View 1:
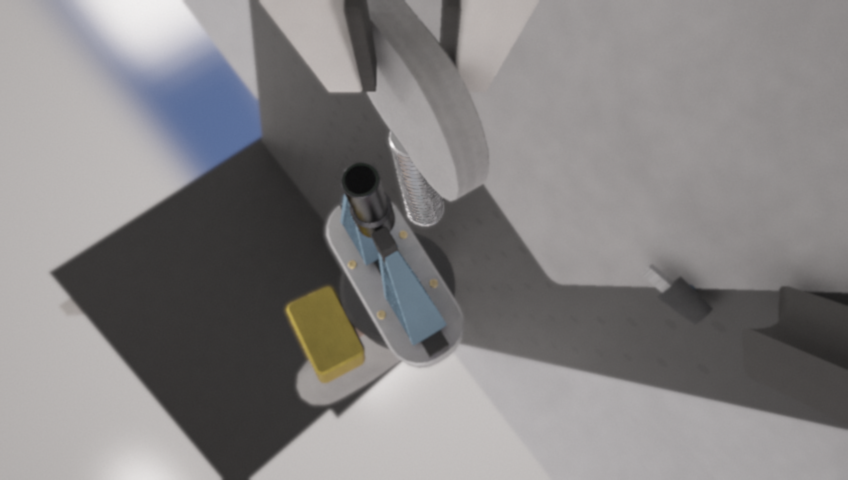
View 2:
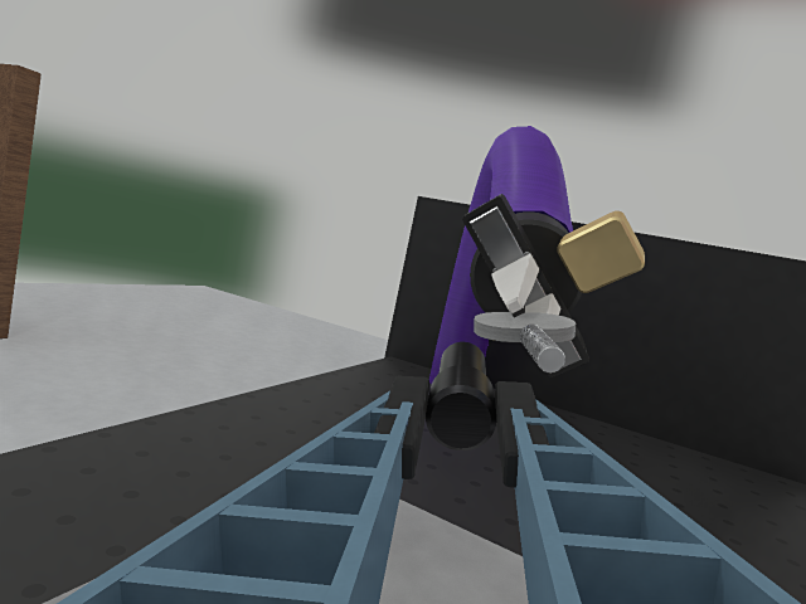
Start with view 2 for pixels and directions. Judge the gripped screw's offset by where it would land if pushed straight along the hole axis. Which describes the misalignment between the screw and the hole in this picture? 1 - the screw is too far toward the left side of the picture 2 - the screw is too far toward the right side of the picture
2

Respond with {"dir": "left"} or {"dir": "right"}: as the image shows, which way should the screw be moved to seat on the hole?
{"dir": "left"}

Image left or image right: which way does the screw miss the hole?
Image right

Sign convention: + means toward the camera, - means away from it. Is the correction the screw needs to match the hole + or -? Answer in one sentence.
The correction is +.

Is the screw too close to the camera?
No.

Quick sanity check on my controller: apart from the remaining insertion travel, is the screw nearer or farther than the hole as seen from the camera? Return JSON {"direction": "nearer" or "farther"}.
{"direction": "farther"}

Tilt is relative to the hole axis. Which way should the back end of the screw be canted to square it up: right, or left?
It should be canted right.

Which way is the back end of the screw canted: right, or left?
It's canted left.
